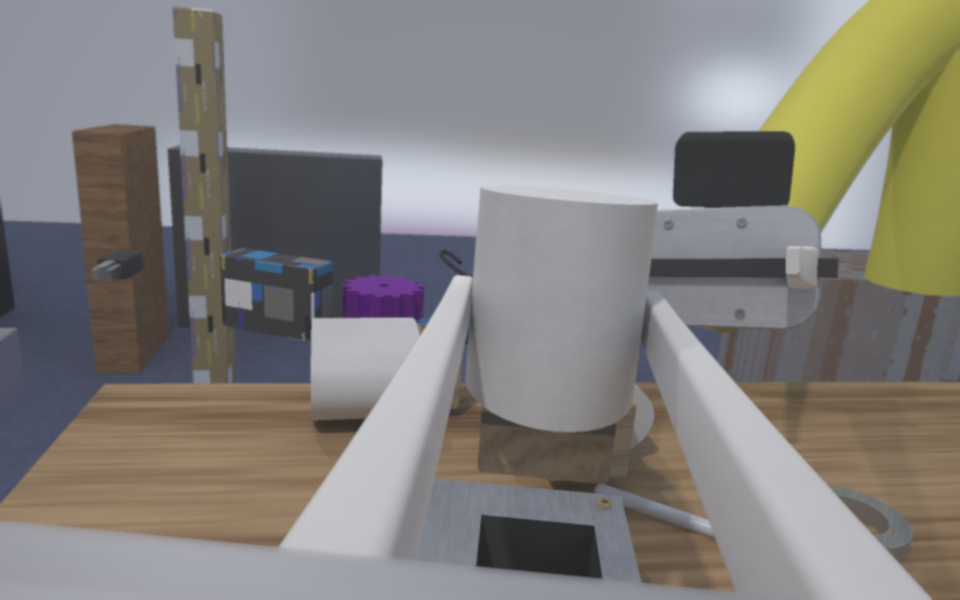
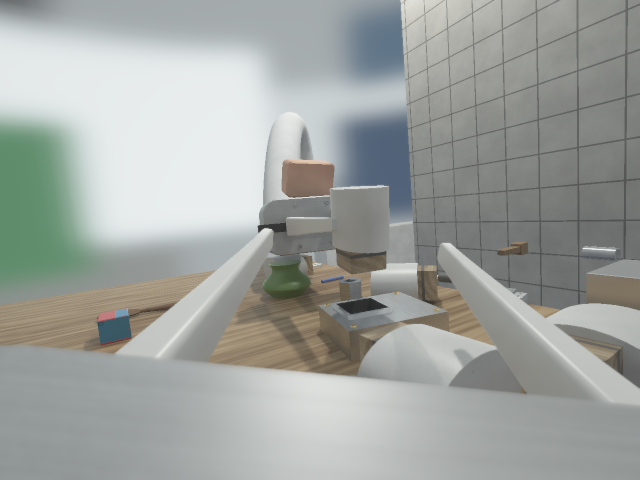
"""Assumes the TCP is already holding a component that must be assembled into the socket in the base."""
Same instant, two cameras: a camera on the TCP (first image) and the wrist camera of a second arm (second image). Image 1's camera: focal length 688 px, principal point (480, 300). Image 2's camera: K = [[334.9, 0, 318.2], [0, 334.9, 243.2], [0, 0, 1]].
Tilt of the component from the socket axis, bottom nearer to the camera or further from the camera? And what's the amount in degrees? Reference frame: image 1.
nearer, 5 degrees
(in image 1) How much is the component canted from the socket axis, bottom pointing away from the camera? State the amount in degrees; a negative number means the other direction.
-5
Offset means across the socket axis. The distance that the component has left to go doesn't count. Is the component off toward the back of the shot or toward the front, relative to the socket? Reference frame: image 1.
Toward the front
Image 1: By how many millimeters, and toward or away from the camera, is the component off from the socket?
1 mm toward the camera.
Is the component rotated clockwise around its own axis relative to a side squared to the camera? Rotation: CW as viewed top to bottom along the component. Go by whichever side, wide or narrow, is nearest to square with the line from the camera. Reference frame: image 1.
no
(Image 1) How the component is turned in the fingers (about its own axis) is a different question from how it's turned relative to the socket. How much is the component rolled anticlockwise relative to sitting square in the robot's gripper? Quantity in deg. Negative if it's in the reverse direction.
0
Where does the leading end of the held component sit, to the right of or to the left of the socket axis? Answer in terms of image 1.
left
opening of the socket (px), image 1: (538, 556)
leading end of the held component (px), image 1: (540, 452)
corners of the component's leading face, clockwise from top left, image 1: (486, 425), (592, 435), (604, 484), (480, 472)
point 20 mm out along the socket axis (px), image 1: (546, 482)
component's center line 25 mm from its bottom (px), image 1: (551, 345)
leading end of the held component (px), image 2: (360, 267)
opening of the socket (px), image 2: (361, 305)
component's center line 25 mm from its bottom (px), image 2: (359, 234)
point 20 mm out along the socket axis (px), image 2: (359, 278)
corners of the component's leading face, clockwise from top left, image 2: (338, 266), (369, 261), (385, 269), (351, 274)
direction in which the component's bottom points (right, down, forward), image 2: [0.06, 0.98, 0.19]
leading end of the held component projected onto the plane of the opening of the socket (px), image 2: (363, 304)
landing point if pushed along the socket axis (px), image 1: (529, 557)
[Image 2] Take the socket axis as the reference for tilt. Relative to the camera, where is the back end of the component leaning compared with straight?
Toward the camera
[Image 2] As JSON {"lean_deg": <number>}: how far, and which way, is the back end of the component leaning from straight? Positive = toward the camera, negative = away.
{"lean_deg": 5}
